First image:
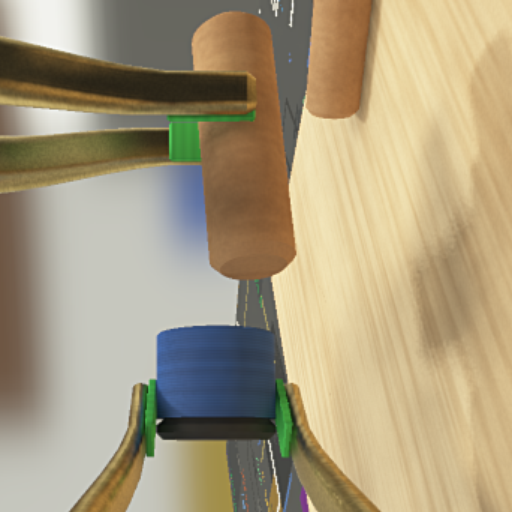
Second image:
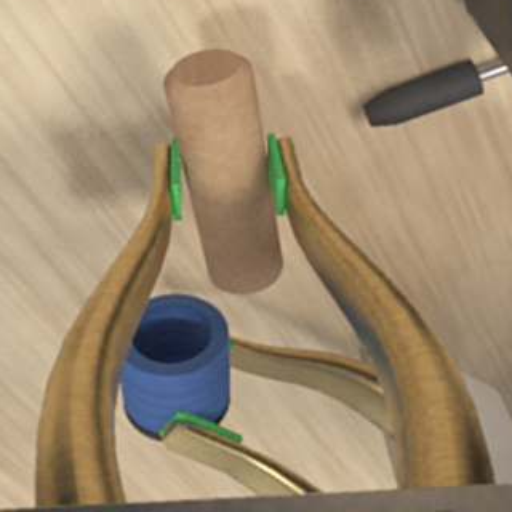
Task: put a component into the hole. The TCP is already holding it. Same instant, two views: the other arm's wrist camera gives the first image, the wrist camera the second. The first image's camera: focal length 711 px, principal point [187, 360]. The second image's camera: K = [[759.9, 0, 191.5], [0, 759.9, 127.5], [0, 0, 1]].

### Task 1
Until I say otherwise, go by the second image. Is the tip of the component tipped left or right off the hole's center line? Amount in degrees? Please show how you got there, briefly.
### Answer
Tip at [246, 272]
50 mm back along its center line: [211, 96]
If it were straight, that would be at [244, 84]
The difference has a component of 33.9 px left
At about 4.93 px/mm, that's 33.9 / 4.93 = 6.9 mm
Its back end leans asin(6.9 / 50) = 8° that way, so its tip points right
Answer: right, 8°

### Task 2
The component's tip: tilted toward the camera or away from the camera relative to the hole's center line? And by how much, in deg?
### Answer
away, 4°

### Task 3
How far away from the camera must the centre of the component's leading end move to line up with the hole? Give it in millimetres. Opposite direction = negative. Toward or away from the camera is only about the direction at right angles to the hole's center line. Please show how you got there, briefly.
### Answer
The second image: tip at [246, 272], hole at [171, 332]
The first image: tip at [253, 267], hole at [215, 334]
Let g be the gap along the axis, d the offset away from the second image's camera, and s the offset to the right in the second image
s ≈ 18.3 mm
In the second image it looks 12.3 mm out along the axis: 0.7 g + 0.71 d - 0.05 s = 12.3
In the first image it looks 7.9 mm across the axis (right is positive): 1.0 d + 0.02 s = 7.9
Solving: g = 11.2 mm, d = 7.5 mm
Answer: -7.5
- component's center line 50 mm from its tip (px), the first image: [233, 60]
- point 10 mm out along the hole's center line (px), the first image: [215, 292]
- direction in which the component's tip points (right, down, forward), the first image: [0.07, 0.96, -0.26]
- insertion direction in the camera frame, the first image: [0.00, 0.99, -0.12]
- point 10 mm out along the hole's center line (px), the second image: [169, 300]
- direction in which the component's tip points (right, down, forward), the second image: [0.18, 0.81, 0.56]
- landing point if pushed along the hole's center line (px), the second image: [246, 306]
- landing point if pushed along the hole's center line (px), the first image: [254, 320]
